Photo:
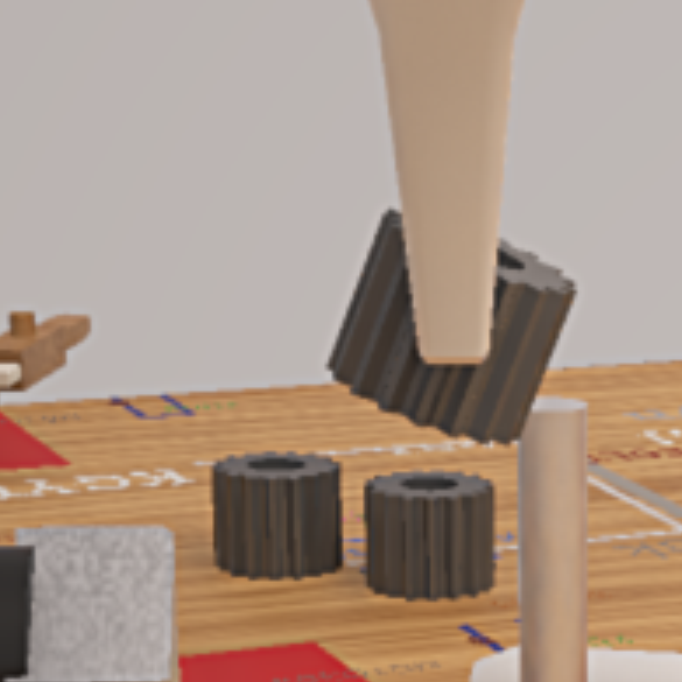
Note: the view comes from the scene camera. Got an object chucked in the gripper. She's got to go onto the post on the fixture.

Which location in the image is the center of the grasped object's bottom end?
(423, 402)
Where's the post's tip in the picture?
(551, 404)
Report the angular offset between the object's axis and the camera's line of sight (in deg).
76
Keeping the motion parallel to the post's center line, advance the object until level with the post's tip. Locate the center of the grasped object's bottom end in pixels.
(424, 443)
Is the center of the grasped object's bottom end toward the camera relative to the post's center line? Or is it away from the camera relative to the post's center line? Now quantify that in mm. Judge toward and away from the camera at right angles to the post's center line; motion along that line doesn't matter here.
23.1 mm toward
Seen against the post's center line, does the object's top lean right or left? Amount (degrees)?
21° right
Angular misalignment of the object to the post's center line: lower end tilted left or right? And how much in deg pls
21° left
